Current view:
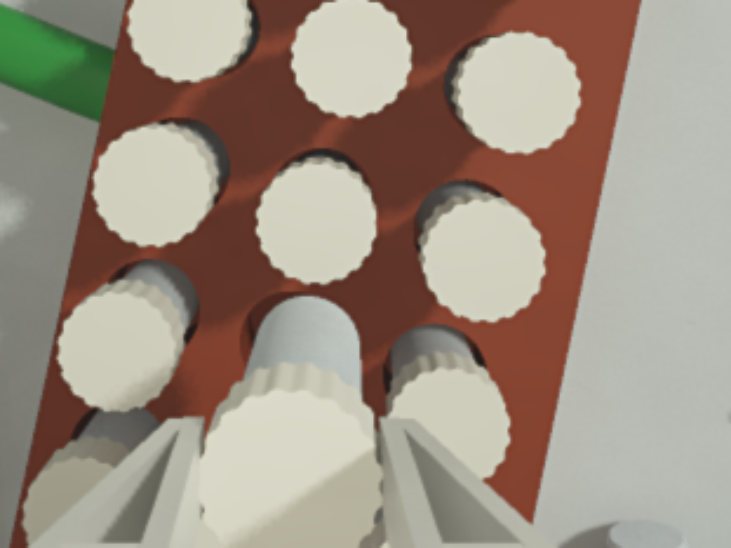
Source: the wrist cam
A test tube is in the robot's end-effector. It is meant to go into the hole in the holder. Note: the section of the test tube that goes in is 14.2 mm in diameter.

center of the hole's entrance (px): (290, 343)
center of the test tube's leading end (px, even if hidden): (307, 346)
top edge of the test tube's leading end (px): (307, 299)
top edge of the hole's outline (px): (290, 291)
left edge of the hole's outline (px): (239, 342)
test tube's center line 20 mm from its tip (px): (301, 396)
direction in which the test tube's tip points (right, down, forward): [0.06, 0.01, 1.00]
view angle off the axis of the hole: 16 degrees
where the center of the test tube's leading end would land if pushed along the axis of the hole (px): (316, 289)
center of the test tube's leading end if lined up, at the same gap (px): (276, 413)
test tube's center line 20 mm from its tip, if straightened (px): (300, 394)

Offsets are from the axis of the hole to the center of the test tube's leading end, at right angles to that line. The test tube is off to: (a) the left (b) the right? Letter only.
b

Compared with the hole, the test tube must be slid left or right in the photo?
Left

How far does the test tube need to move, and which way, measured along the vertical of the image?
9.1 mm toward the bottom

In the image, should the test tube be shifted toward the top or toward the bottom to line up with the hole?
Toward the bottom
